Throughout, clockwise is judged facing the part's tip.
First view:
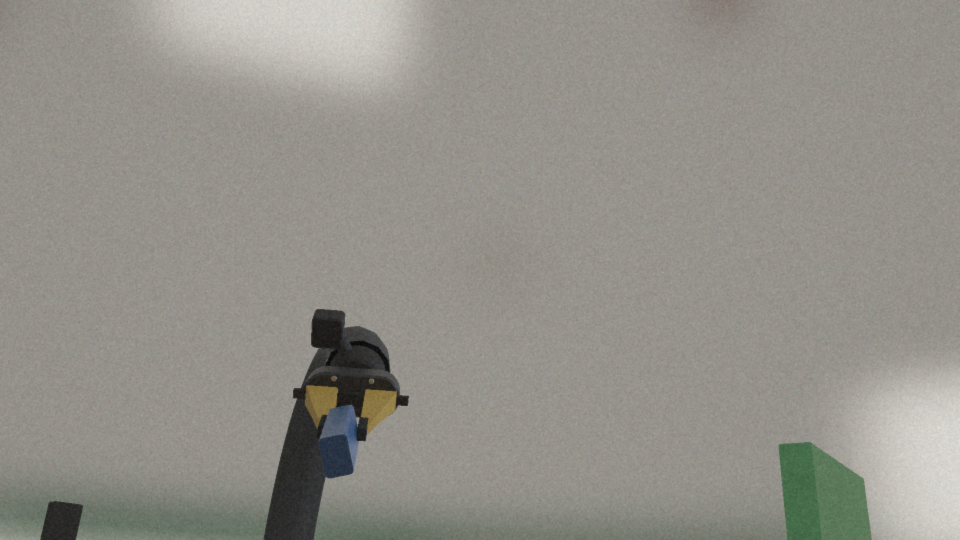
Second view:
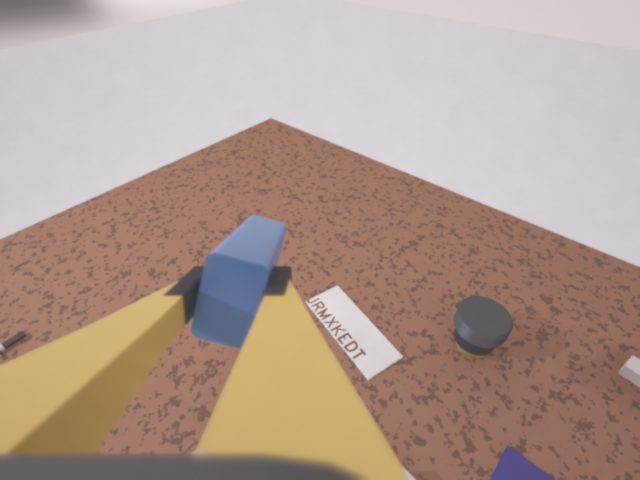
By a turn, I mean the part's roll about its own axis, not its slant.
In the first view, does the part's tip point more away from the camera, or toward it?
Toward

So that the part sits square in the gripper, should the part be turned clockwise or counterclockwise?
Clockwise

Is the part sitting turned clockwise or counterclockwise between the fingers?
Counterclockwise
